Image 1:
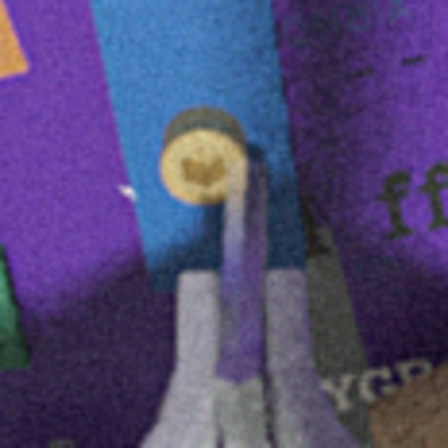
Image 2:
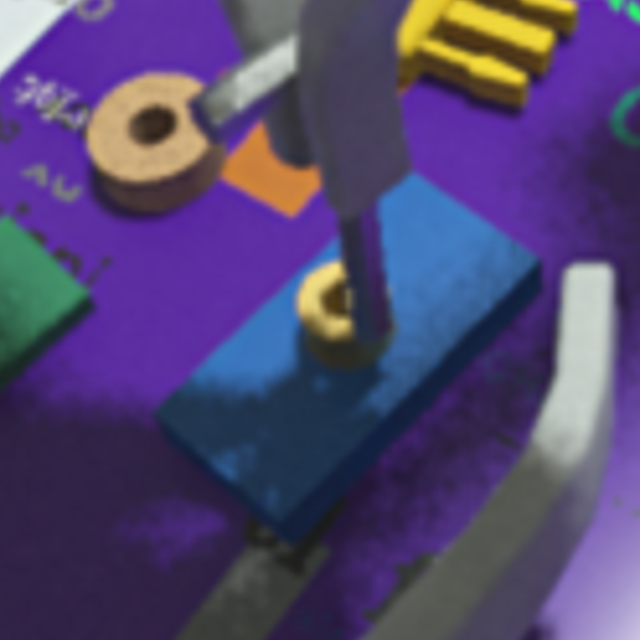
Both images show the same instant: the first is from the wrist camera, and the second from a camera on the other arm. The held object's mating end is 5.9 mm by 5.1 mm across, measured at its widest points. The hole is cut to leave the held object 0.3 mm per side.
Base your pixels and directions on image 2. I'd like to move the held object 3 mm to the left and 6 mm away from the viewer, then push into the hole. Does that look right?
Not yet. Swing the held object's rear end 4° to the left and 4° toward the viewer, pivoting on its tip. Then make that move, and guide it straight in.
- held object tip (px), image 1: [247, 172]
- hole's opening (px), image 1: [203, 170]
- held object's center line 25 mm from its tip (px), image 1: [244, 261]
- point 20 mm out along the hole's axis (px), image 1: [202, 250]
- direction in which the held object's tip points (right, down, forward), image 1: [0.04, -0.51, 0.86]
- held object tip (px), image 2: [370, 327]
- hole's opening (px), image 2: [342, 298]
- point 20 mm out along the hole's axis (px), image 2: [320, 209]
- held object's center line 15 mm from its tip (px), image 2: [361, 255]
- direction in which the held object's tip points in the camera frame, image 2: [-0.07, 0.63, 0.77]
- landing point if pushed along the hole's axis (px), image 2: [370, 329]
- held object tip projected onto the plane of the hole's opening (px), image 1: [247, 171]

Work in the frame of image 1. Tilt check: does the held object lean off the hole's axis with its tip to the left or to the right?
right

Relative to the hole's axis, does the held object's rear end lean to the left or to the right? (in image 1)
left
